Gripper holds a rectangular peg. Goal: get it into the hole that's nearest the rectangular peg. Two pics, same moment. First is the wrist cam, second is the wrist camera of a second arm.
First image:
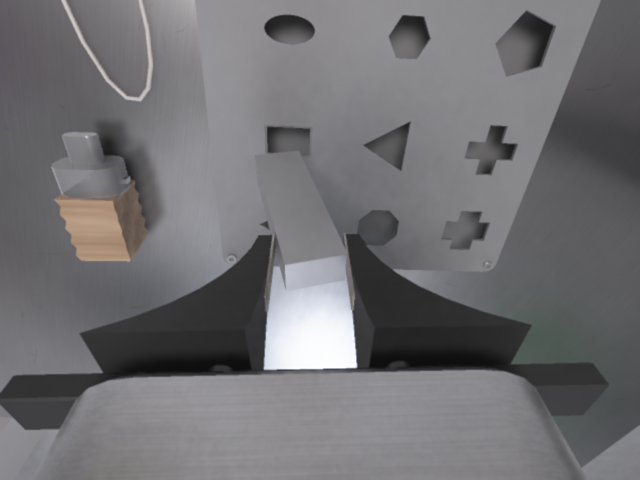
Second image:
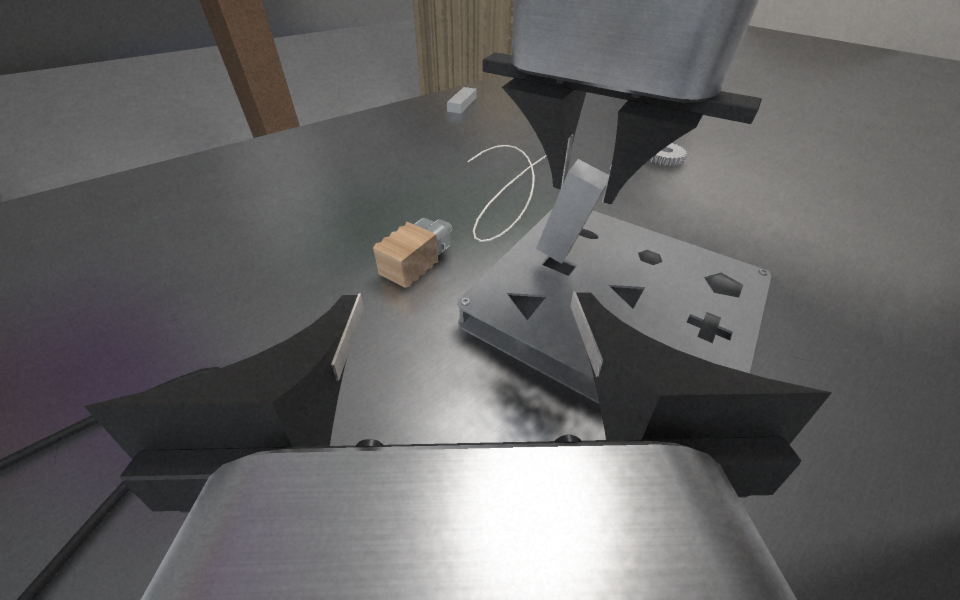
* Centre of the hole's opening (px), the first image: (288, 141)
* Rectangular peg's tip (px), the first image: (277, 165)
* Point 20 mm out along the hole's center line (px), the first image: (286, 154)
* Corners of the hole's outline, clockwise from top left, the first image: (266, 126), (310, 129), (309, 155), (267, 153)
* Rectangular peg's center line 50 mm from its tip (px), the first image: (302, 235)
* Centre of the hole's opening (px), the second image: (559, 264)
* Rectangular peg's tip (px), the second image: (552, 250)
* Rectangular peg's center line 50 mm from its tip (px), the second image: (577, 199)
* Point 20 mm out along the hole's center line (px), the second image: (564, 241)
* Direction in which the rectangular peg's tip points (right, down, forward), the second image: [-0.12, 0.47, 0.87]
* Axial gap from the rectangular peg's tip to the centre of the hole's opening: 15.2 mm
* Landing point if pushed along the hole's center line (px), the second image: (549, 267)
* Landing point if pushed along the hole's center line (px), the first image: (279, 154)
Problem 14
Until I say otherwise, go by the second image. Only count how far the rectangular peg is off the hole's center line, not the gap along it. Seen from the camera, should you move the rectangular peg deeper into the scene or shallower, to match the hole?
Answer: Deeper
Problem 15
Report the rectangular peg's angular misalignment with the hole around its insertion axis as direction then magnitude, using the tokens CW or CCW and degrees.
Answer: CCW 3
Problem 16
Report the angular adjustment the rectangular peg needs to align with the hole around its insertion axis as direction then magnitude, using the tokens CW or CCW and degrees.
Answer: CW 3
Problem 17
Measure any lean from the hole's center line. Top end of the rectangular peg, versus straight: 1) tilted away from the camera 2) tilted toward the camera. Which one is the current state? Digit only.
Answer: 2
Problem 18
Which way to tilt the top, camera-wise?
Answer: Away from the camera.
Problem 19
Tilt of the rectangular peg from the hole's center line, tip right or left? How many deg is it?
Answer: Left, 10°
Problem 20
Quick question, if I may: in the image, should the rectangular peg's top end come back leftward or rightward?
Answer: It should come back 10° leftward.
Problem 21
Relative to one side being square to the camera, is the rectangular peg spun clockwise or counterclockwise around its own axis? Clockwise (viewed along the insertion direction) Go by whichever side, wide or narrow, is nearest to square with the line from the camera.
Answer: Clockwise
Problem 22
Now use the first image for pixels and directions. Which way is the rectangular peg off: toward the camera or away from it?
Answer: Away from the camera, 7.3 mm.
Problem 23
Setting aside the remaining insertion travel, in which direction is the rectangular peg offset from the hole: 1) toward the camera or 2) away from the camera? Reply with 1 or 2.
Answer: 2
